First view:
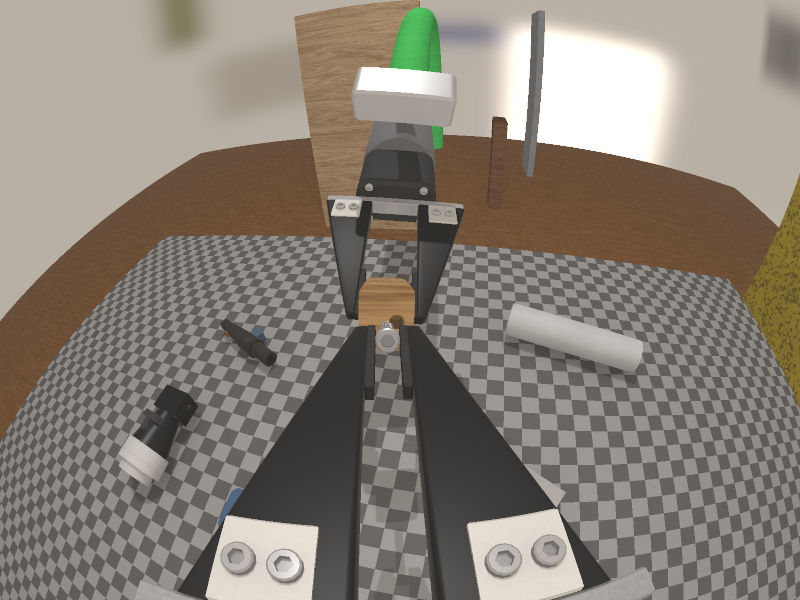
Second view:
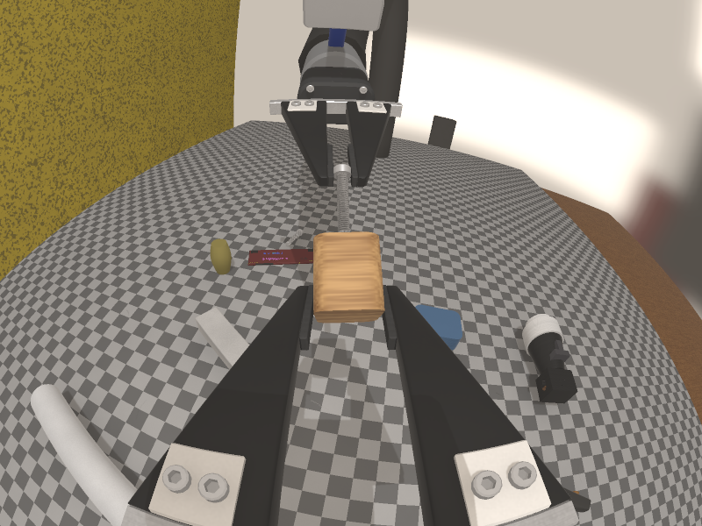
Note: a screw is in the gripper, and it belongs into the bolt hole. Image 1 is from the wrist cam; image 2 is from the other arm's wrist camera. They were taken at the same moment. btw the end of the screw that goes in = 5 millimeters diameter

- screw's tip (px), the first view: (387, 327)
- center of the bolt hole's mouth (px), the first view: (396, 322)
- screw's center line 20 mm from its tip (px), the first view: (387, 335)
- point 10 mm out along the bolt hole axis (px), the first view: (397, 328)
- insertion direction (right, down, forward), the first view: [-0.04, -0.14, 0.99]
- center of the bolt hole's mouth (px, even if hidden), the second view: (333, 250)
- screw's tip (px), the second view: (343, 233)
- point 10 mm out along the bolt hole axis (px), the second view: (333, 226)
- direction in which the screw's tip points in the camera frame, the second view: [0.03, 0.97, -0.24]
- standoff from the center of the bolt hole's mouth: 7.3 mm
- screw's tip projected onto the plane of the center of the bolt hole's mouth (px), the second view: (344, 250)
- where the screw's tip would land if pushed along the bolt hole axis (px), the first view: (386, 323)

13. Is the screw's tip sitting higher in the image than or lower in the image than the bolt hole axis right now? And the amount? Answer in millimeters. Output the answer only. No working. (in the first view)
0.4 mm lower

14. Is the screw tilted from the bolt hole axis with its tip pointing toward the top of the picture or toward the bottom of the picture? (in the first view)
down

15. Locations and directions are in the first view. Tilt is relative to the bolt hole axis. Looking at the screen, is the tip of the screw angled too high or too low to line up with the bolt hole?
Too low

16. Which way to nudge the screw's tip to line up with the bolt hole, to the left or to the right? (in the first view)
right

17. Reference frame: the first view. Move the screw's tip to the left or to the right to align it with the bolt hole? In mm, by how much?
4.1 mm right

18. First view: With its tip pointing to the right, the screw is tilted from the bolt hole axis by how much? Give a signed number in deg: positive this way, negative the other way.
-0.1

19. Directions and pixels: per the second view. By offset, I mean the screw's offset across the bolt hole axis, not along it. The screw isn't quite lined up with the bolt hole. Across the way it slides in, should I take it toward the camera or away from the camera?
toward

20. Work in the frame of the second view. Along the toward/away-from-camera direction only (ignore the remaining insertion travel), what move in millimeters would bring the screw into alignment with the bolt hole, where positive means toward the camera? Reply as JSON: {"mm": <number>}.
{"mm": 0.7}
